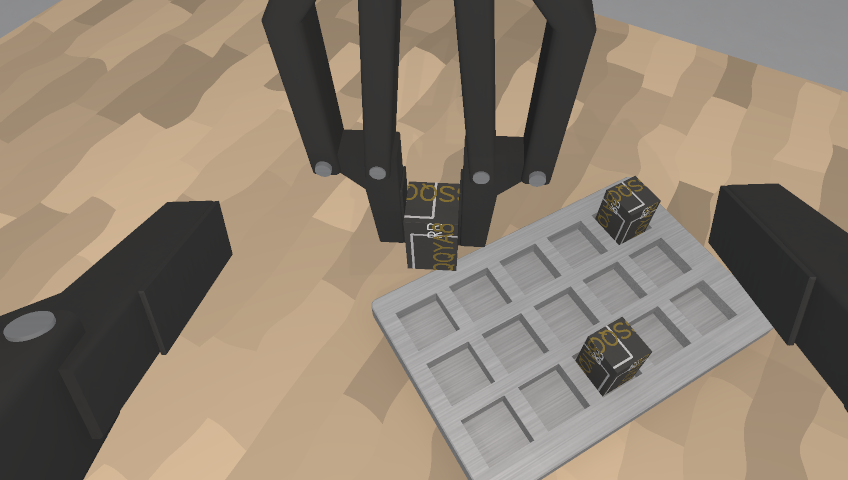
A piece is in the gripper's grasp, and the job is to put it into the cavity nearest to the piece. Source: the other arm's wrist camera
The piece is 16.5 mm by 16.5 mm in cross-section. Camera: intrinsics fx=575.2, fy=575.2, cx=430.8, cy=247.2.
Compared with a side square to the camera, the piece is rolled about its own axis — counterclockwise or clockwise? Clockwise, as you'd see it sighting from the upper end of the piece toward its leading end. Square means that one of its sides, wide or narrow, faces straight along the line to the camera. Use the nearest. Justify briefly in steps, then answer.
Across its leading end, its midline runs from (410, 248) to (457, 251)
Square to the camera, that would run from (409, 250) to (457, 249)
So it's rolled about 5° clockwise
Answer: clockwise
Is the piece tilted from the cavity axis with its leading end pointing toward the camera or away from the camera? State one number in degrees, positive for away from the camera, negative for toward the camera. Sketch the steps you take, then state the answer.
If it were straight, the piece would be seen about 34° from end-on
It's seen about 35° from end-on
Its upper end leans 35 - 34 = 1° away from the camera, so its leading end points toward the camera
Answer: -1
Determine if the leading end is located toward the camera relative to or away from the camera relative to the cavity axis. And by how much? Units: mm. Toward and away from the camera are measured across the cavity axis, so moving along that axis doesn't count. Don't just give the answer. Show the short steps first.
Leading end at (433, 249), cavity at (427, 321)
Gap along the axis ≈ 47.5 mm
Pushed straight in, it lands at (433, 314)
Its miss has a component of 6.7 px away from the camera
Scale that way ≈ 2.17 px/mm
Offset = 6.7 / 2.17 = 3.1 mm
Answer: away, 3.1 mm
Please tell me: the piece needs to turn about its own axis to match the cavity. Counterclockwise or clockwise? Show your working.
Across its leading end, its midline runs from (410, 248) to (457, 251)
Matched to the cavity, that would run from (412, 259) to (454, 240)
So it's rolled about 34° clockwise
Answer: counterclockwise
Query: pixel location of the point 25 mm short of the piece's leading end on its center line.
(432, 203)
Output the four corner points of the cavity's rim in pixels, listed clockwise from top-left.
(395, 313), (436, 293), (460, 329), (418, 351)
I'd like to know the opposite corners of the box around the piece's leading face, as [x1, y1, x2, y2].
[407, 229, 458, 271]
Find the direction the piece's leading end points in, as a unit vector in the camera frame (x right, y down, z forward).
[0.02, 0.58, 0.81]
